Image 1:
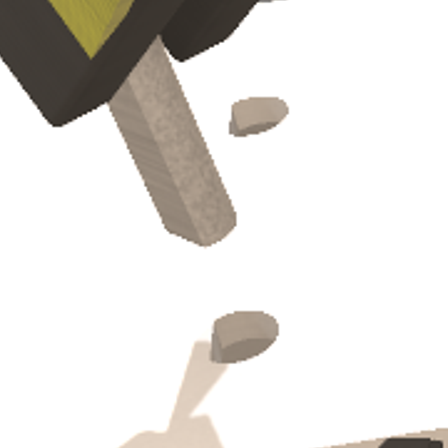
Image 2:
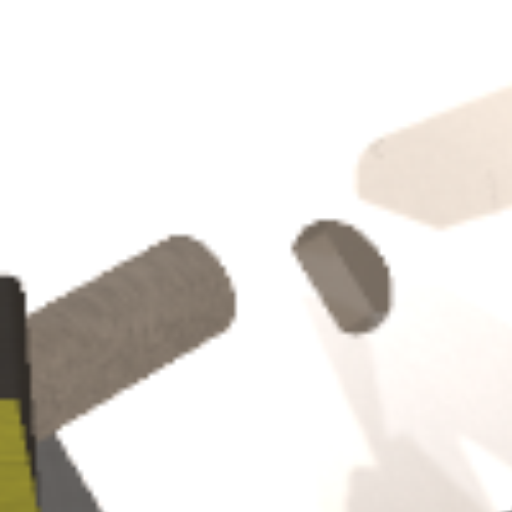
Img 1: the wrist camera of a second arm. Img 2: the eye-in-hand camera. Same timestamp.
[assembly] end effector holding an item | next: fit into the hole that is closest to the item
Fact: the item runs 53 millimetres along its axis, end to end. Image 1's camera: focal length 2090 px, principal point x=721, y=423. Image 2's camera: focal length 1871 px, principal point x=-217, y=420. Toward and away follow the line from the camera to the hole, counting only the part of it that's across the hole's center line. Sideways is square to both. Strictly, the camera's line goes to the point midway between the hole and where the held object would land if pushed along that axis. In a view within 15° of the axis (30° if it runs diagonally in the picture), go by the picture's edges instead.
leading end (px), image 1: x=201, y=227
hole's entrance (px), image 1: x=237, y=336
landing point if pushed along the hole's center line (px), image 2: x=296, y=228
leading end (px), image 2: x=194, y=285
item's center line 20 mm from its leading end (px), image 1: x=135, y=81
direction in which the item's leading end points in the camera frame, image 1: [0.19, 0.72, 0.66]
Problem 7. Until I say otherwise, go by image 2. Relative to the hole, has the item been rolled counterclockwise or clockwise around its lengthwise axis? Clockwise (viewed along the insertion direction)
counterclockwise
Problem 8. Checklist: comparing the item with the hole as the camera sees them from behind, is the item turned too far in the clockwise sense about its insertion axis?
No
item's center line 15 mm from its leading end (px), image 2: x=49, y=368
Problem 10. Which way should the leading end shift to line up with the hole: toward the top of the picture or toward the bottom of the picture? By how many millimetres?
down, 5.1 mm
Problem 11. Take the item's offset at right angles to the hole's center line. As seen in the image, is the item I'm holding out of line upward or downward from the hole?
upward
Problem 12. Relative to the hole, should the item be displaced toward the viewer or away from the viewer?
Toward the viewer
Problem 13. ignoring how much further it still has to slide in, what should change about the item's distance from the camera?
make it closer
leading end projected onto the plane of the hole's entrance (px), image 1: x=228, y=311
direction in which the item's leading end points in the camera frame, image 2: [0.81, -0.44, 0.40]
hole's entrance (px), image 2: x=340, y=277
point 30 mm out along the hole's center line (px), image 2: x=75, y=433
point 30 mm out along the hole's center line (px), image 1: x=166, y=118
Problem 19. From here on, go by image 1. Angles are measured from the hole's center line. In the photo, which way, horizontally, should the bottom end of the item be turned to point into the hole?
Left
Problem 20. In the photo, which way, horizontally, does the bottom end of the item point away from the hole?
Right
